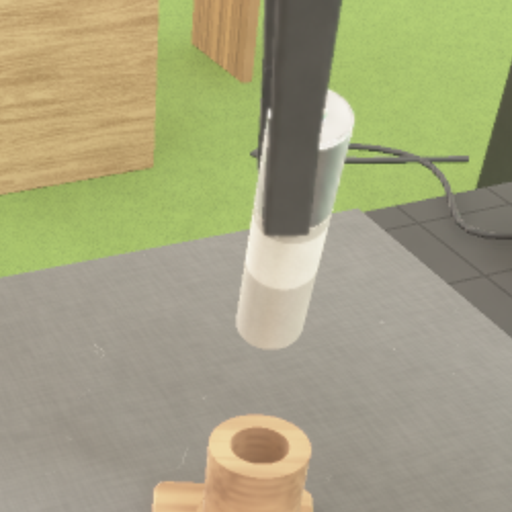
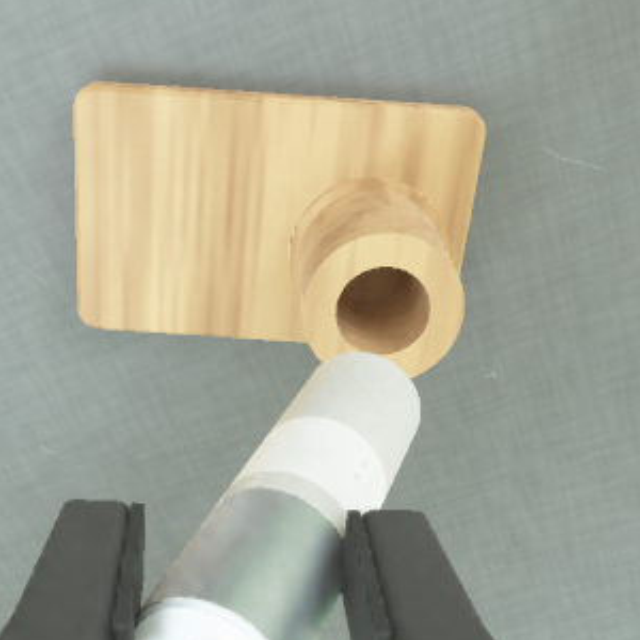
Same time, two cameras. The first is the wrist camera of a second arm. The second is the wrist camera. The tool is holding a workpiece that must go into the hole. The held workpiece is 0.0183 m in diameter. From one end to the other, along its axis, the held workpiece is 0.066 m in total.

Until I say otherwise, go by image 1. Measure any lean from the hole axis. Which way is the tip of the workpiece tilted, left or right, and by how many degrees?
Left, 3 degrees
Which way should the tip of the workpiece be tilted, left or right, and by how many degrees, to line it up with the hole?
Right, 3 degrees
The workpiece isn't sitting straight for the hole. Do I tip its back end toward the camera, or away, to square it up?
Away
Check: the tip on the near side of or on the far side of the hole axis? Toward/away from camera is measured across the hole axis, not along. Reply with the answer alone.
Near side
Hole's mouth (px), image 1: (259, 445)
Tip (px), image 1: (269, 323)
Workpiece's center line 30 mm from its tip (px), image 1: (286, 240)
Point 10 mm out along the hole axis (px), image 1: (263, 419)
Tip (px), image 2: (362, 405)
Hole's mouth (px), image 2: (382, 311)
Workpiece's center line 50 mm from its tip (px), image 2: (253, 589)
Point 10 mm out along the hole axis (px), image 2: (388, 331)
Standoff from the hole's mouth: 47.6 mm
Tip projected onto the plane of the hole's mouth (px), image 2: (341, 294)
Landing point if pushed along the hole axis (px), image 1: (250, 461)
